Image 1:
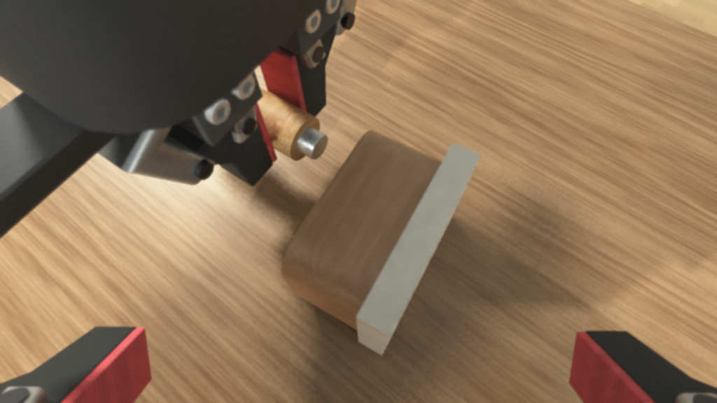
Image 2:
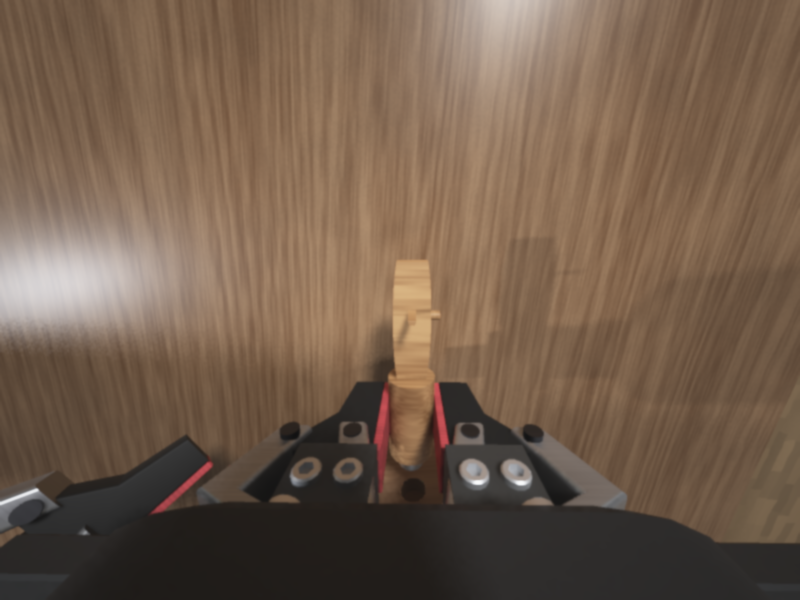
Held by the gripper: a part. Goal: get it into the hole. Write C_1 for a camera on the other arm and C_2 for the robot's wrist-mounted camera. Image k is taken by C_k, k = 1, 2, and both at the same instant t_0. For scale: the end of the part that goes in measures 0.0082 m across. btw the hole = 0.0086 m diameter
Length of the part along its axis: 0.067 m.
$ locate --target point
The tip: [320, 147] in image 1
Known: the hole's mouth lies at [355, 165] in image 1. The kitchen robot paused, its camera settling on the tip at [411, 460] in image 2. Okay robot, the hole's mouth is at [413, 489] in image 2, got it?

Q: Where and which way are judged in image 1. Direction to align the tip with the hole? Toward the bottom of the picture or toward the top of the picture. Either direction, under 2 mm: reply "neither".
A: neither
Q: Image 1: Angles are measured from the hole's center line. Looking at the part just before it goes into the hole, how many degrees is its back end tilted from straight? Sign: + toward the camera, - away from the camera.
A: -2°
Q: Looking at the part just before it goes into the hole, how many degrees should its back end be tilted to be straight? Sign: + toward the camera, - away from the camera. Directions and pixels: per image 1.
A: +2°
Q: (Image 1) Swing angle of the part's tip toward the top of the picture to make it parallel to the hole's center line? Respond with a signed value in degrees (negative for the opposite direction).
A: +4
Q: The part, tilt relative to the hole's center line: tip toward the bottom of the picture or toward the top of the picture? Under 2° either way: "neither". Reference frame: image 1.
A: down
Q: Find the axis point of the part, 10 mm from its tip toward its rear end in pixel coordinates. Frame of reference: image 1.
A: [293, 132]
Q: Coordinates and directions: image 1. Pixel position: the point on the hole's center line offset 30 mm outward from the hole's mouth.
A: [269, 123]
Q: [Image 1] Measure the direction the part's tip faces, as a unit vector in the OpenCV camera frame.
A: [0.83, 0.49, -0.26]
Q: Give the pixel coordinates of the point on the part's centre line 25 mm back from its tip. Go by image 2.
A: [411, 394]
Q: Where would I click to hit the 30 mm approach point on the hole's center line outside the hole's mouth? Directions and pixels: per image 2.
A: [406, 414]
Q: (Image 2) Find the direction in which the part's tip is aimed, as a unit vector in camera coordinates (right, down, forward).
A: [-0.01, 0.97, 0.23]
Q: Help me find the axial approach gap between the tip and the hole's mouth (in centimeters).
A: 1.20 cm
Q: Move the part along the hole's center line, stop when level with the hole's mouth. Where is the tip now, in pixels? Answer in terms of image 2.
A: [413, 489]
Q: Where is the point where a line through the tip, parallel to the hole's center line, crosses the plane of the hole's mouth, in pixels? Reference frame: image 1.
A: [356, 164]
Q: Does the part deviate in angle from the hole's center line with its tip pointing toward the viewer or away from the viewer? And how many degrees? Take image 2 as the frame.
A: 0°
